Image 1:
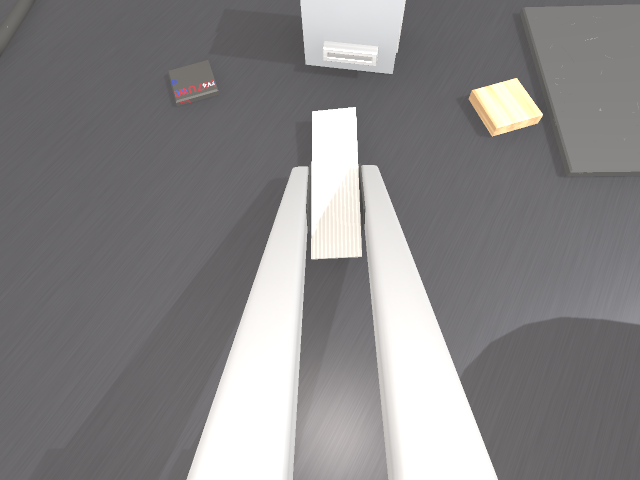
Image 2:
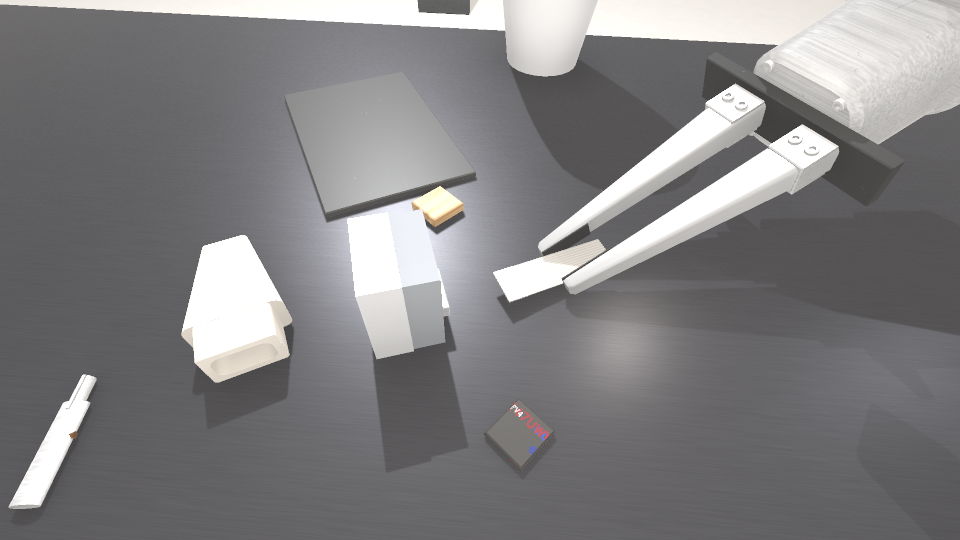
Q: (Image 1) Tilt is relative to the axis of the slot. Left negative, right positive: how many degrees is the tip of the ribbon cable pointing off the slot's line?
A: -11°
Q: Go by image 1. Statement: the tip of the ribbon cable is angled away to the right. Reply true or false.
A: false
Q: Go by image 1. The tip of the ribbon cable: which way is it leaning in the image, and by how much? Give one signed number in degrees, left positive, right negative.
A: 11°
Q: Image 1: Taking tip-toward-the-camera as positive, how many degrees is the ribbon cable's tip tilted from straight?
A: 2 degrees
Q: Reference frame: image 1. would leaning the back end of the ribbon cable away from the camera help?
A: no
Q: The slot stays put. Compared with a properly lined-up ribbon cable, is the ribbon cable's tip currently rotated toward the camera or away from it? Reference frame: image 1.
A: The tip is rotated 2° toward the camera.
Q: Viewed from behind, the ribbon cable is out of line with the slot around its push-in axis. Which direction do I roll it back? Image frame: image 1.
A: Clockwise
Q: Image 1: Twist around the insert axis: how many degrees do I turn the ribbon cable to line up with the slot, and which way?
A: 6°, clockwise
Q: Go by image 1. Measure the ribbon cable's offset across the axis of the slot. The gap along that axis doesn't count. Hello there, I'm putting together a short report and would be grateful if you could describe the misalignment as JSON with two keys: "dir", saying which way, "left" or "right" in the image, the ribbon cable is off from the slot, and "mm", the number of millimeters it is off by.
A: {"dir": "left", "mm": 1.3}
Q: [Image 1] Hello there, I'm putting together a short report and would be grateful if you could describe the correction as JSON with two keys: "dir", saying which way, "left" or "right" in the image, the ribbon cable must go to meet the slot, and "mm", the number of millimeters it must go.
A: {"dir": "right", "mm": 1.3}
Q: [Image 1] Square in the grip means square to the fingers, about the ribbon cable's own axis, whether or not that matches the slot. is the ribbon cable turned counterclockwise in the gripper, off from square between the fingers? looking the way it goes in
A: yes
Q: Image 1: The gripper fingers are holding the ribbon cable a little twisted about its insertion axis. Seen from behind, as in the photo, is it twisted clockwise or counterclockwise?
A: Counterclockwise
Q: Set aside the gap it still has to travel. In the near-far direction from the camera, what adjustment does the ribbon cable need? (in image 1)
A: Move it nearer the camera.
